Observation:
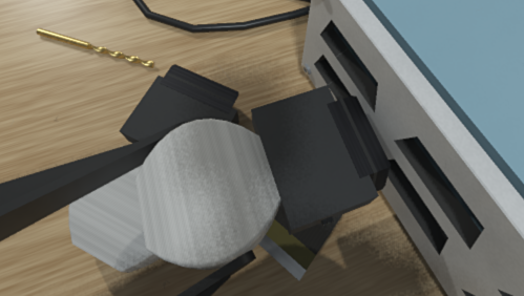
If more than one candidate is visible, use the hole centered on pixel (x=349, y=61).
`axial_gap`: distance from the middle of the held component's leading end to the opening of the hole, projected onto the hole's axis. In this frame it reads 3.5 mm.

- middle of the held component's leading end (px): (368, 135)
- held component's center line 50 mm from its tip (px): (217, 188)
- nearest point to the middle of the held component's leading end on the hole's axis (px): (340, 65)
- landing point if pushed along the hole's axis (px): (377, 130)
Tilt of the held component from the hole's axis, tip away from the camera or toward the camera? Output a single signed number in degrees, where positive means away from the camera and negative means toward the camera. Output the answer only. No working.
-2
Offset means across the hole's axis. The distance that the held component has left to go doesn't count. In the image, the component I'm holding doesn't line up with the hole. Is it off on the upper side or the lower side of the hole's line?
lower
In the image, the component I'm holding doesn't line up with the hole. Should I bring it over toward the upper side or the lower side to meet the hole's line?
upper
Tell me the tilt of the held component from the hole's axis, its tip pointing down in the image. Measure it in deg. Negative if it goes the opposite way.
+8
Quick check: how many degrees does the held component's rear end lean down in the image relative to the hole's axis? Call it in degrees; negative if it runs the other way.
-8
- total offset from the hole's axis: 24.5 mm
